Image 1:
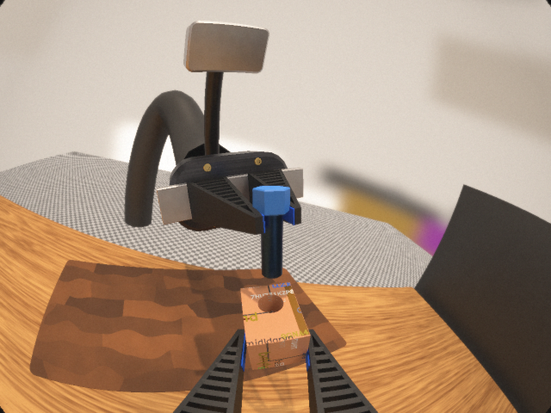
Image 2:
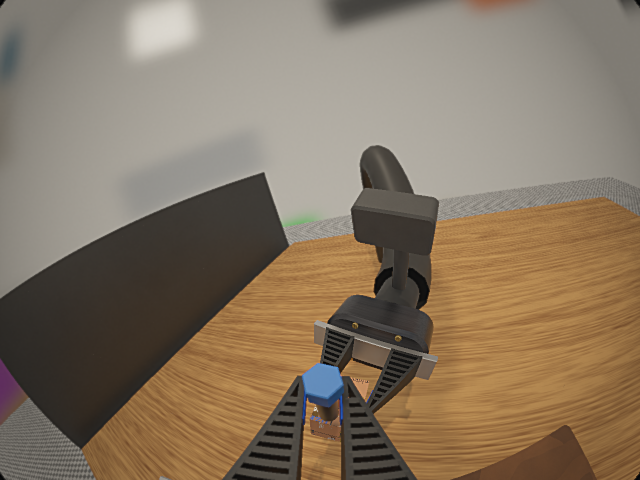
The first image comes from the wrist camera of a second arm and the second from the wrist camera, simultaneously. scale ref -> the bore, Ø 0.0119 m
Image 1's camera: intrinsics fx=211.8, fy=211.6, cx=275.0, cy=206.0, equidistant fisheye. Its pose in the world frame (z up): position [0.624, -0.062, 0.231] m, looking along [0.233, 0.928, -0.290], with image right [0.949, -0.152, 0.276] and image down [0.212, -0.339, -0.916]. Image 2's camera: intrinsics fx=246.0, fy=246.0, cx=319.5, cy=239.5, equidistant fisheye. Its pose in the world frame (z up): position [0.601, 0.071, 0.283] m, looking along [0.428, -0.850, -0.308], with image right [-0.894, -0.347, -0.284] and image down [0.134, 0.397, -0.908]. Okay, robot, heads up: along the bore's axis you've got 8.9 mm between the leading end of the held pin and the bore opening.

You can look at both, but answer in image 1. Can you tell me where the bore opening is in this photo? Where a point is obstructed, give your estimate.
[270, 303]
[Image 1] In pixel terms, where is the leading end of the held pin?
[272, 274]
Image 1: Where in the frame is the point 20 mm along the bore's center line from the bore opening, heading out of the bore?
[269, 270]
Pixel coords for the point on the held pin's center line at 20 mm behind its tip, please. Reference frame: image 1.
[271, 235]
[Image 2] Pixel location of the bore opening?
[338, 405]
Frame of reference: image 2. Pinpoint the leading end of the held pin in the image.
[328, 413]
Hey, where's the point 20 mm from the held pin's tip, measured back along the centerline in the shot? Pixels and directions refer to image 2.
[326, 399]
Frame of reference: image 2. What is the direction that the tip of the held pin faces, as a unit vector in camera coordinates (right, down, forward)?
[0.09, 0.85, 0.52]
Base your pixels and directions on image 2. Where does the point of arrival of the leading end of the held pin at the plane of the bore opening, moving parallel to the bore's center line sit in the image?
[328, 420]
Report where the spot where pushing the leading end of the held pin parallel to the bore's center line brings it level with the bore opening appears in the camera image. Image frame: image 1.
[272, 287]
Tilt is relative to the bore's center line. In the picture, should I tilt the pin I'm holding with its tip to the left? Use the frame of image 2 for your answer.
Yes
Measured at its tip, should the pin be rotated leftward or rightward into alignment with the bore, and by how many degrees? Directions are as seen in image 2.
Leftward, 4°
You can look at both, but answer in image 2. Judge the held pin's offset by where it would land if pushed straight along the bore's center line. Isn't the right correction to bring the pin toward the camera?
No
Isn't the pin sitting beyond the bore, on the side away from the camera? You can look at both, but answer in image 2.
No
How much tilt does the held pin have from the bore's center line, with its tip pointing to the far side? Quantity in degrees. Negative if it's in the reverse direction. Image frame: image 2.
8
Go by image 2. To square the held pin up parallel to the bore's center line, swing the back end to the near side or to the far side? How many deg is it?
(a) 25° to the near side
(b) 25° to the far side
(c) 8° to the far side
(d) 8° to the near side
c
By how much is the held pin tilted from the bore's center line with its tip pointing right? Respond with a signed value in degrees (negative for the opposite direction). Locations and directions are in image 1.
-1
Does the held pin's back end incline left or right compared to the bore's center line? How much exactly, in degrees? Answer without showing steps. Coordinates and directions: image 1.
1° right
